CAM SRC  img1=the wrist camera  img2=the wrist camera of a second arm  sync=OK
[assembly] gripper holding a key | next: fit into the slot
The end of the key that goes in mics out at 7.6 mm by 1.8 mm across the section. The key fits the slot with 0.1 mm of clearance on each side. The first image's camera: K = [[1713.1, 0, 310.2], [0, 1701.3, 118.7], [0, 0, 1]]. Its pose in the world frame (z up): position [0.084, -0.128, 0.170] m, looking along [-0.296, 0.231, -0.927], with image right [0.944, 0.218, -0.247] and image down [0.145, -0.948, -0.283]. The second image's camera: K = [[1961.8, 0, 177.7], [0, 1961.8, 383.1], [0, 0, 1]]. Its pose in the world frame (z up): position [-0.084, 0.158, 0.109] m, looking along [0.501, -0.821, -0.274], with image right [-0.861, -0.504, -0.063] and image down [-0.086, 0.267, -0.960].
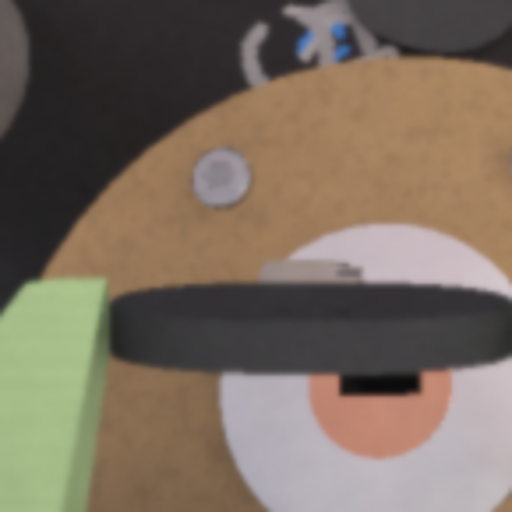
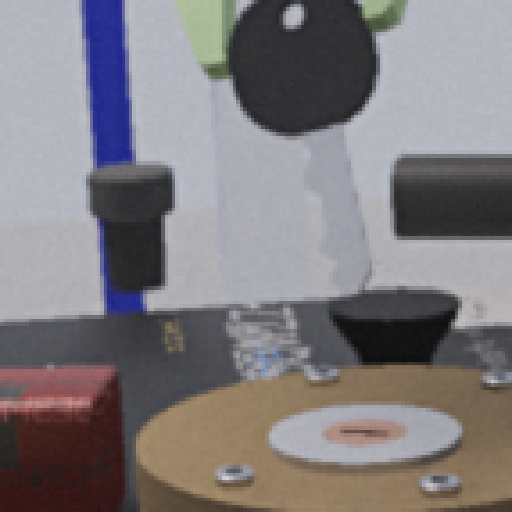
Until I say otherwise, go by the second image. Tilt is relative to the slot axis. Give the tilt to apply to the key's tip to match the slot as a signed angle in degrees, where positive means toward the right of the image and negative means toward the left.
-10°

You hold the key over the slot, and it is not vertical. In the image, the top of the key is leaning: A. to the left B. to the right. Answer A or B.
A

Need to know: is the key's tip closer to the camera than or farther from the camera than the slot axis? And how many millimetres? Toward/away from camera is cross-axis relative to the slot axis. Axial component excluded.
Closer, 5.9 mm

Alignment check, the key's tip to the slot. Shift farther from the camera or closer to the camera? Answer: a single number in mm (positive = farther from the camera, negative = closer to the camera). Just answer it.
+5.9

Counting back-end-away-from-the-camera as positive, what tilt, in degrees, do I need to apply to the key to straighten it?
-20 degrees

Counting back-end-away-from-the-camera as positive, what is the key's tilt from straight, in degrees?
20 degrees

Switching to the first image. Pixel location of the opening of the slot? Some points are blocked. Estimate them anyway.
(379, 385)

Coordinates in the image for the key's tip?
(312, 270)

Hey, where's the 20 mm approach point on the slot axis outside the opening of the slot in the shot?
(328, 351)

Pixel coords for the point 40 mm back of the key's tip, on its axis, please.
(312, 327)

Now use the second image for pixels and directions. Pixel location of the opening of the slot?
(364, 432)

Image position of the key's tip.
(352, 294)

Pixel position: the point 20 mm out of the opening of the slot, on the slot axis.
(359, 311)

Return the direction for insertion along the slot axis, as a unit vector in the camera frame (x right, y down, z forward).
[0.06, 0.96, 0.27]

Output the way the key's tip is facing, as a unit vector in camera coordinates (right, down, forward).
[0.20, 0.98, -0.08]

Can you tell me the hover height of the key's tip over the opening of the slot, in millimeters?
24.2 mm

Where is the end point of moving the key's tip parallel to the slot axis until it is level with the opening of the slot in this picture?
(358, 443)

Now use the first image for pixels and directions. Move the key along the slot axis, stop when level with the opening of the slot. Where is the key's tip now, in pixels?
(375, 321)
